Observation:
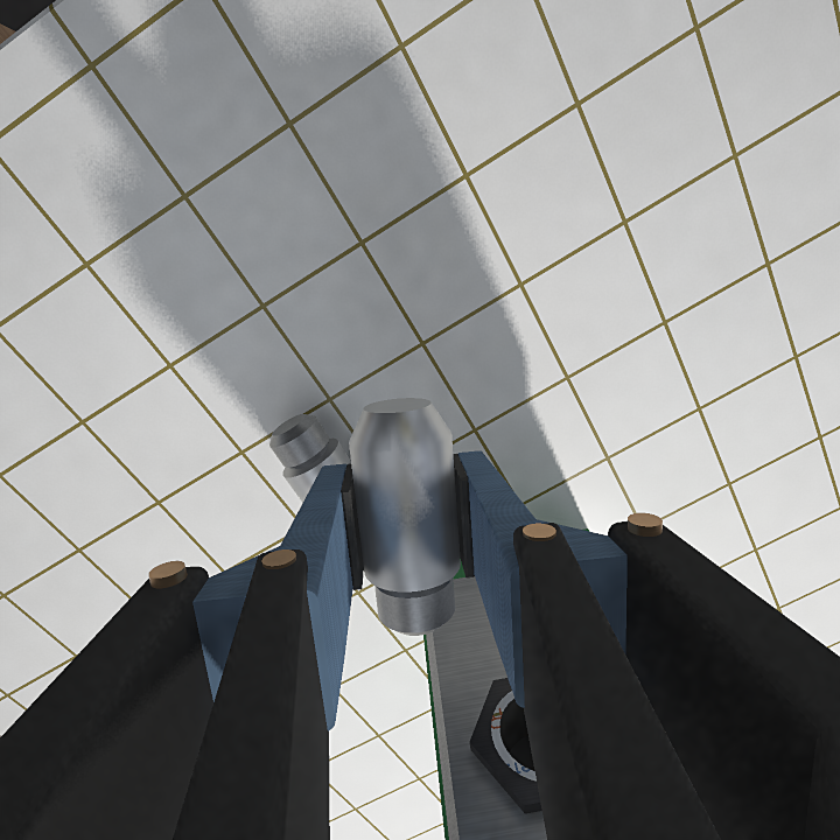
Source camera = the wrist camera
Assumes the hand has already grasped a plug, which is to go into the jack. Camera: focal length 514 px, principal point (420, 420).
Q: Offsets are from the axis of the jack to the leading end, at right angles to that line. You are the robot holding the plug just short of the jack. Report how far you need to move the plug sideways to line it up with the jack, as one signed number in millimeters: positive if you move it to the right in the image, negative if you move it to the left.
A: +24.3 mm

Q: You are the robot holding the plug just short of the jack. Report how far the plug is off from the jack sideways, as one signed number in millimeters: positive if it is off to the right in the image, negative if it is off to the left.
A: -24.3 mm

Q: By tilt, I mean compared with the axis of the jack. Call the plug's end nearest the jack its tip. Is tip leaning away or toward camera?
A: toward

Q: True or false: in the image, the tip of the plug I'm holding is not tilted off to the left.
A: False

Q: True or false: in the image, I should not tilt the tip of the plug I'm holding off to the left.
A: True

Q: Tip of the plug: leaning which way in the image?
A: Left

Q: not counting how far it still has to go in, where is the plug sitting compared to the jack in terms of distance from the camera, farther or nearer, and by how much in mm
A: farther, 19.5 mm
